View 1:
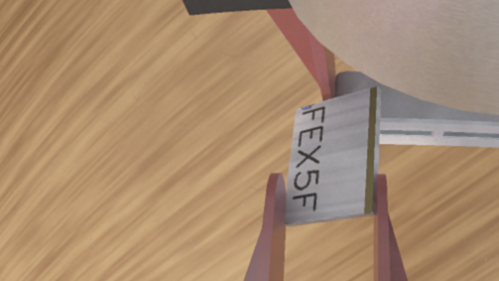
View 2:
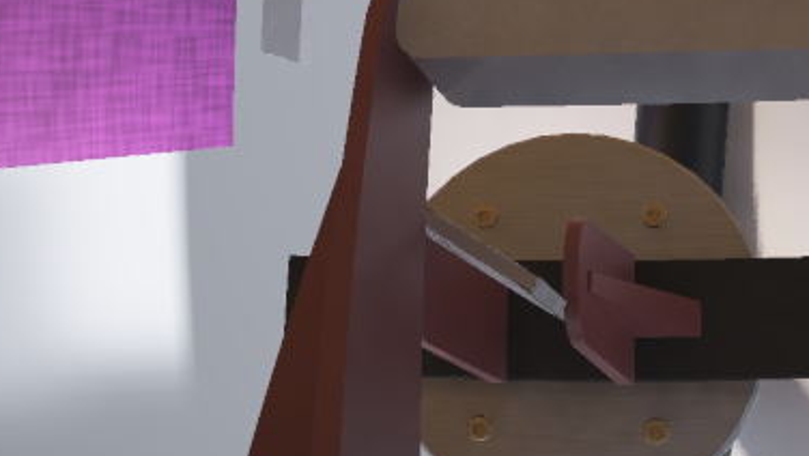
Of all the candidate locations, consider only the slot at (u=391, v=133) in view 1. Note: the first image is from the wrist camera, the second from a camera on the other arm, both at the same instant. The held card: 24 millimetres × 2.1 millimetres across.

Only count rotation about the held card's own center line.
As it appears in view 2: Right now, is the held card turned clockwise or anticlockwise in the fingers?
Clockwise

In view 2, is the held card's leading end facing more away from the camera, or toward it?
Toward
